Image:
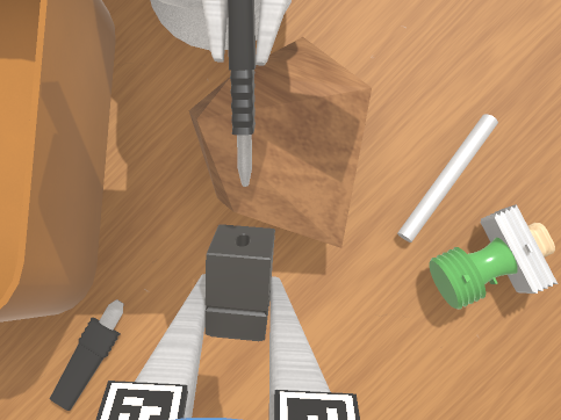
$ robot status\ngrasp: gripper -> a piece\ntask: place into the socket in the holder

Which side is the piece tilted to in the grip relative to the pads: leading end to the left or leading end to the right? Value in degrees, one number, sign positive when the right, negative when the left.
6
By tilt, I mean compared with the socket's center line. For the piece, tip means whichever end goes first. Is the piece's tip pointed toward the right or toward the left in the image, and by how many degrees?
Toward the right, 4°
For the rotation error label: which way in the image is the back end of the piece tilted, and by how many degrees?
Left, 4°
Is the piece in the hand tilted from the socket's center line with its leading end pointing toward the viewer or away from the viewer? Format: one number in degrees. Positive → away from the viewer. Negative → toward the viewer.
-1
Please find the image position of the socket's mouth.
[242, 239]
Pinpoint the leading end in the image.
[245, 184]
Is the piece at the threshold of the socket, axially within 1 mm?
No
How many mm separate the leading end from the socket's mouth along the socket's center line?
15.0 mm
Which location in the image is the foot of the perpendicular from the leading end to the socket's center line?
[245, 184]
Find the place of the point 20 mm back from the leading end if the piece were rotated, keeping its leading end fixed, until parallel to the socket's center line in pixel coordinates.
[249, 101]
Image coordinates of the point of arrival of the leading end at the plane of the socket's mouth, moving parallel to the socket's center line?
[242, 239]
